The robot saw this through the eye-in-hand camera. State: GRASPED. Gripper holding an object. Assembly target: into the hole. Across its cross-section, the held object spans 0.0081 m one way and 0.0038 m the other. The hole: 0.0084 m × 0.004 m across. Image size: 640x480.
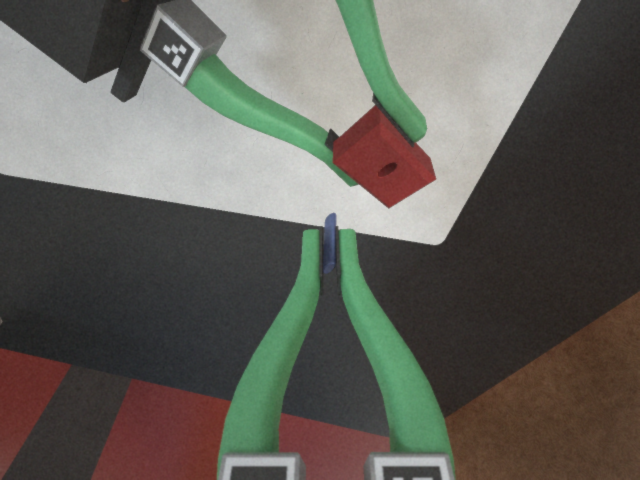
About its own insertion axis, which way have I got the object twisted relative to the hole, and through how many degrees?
Counterclockwise, through 17 degrees.
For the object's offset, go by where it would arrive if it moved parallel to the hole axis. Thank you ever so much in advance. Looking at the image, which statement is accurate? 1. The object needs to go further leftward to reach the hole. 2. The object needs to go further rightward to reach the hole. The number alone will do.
2
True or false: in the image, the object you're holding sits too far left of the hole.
True
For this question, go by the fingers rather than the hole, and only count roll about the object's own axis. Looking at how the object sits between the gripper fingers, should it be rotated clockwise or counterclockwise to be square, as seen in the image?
Counterclockwise
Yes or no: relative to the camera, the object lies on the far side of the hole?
Yes
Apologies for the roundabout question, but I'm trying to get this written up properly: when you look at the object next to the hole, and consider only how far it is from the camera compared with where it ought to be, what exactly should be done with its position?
Move it closer to the camera
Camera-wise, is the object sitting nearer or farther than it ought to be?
farther
